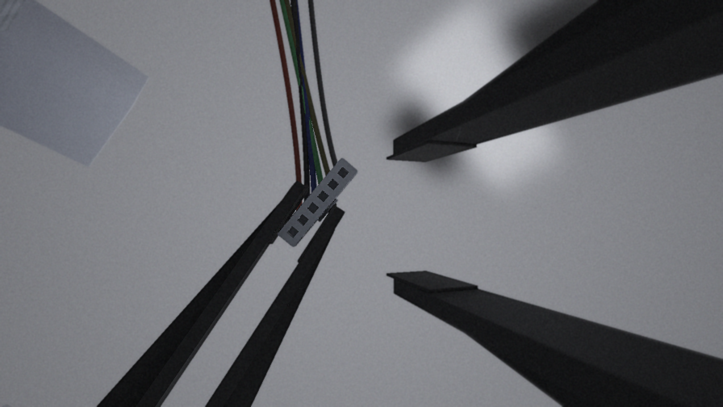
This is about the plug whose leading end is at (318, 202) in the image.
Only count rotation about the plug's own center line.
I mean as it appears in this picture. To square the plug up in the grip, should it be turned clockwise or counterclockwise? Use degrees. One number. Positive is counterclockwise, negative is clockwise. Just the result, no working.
7
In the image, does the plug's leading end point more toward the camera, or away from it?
Toward
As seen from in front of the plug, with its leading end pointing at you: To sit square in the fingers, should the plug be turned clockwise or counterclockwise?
Counterclockwise
